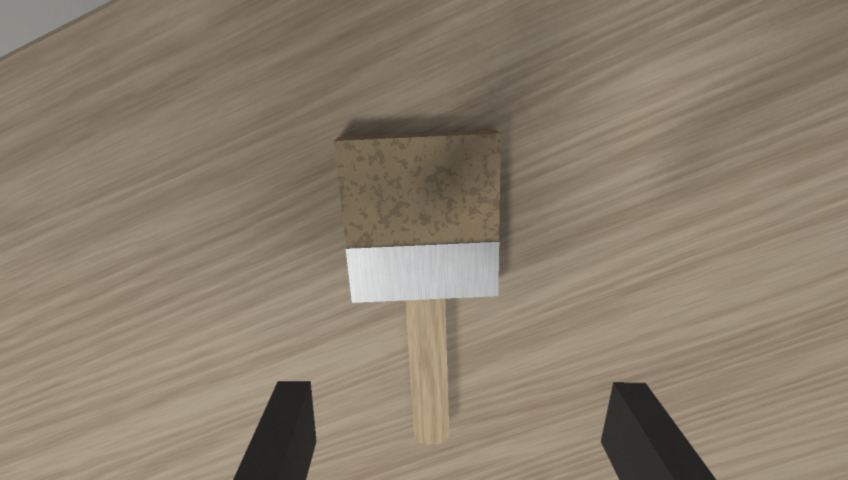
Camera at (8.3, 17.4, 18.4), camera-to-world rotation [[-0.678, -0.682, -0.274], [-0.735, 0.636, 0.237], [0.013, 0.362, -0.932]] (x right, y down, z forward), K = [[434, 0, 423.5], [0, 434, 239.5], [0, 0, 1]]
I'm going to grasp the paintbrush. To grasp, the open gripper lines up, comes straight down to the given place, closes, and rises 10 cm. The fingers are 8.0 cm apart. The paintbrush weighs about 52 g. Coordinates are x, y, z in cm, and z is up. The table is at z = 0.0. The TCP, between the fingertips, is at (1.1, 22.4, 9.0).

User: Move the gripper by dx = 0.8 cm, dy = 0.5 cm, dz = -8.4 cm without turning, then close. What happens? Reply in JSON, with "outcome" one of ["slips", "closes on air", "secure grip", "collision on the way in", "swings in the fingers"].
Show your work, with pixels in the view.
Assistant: Open fingertips: (334, 271) and (511, 272)
Their height above the table: 0.6 cm
Way in: clear.
The fingers overlap it by 0.7 cm from their tips.
Width at the pads: 6.6 cm
Once gripped, the pads press on it head-on.
Weight: about 52 g
Center of mass: (423, 271), 0.2 cm horizontally from the middle of where it's gripped
The pads can hold that.
Answer: {"outcome": "secure grip"}

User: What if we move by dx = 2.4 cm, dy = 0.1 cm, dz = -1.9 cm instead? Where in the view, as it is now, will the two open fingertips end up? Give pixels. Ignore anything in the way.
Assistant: (265, 318) and (531, 320)
